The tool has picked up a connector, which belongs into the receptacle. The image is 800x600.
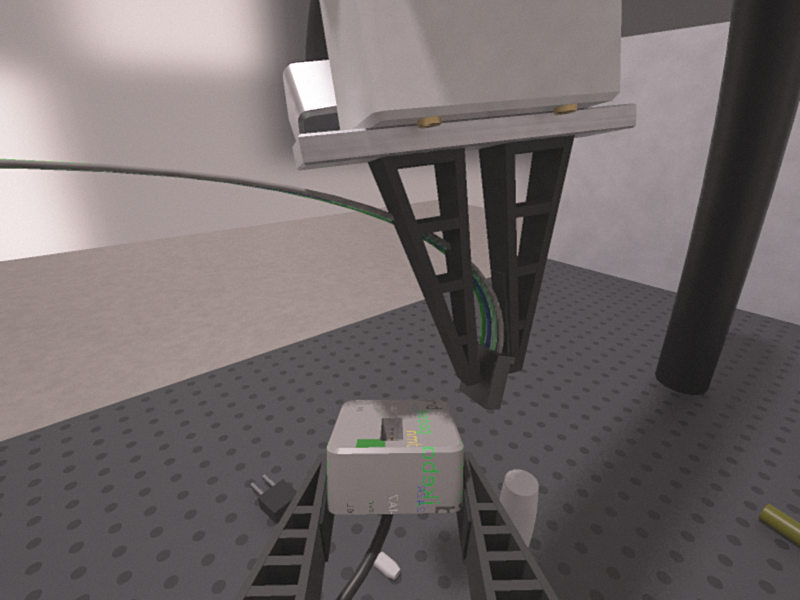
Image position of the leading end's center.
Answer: x=478, y=399

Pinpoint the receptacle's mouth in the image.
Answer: x=391, y=428

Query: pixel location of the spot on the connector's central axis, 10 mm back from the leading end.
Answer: x=485, y=367

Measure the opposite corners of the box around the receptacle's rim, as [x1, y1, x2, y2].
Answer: [379, 417, 403, 440]

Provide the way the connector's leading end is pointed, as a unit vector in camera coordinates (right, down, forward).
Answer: [-0.20, 0.98, 0.08]

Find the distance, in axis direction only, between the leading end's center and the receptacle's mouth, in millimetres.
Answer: 3.5

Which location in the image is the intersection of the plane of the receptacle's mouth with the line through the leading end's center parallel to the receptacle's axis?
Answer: x=478, y=410

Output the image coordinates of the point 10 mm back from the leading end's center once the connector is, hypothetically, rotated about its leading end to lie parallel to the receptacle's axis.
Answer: x=478, y=366

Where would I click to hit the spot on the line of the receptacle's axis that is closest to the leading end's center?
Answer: x=391, y=415

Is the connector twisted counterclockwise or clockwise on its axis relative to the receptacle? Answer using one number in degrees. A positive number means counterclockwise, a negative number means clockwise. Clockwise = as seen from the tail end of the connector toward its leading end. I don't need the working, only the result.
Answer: 22

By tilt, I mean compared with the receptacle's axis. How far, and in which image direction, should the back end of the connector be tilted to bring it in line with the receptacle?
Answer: 12° to the left

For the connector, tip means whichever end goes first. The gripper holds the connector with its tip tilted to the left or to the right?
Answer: The tip is tilted to the left.

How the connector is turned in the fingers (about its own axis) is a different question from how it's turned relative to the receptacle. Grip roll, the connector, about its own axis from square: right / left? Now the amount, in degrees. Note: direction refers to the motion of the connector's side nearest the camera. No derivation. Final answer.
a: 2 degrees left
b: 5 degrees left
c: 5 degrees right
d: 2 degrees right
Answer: c

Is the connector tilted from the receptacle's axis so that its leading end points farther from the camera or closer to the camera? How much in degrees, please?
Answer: 0 degrees

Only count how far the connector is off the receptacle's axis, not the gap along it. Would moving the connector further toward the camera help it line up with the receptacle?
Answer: Yes
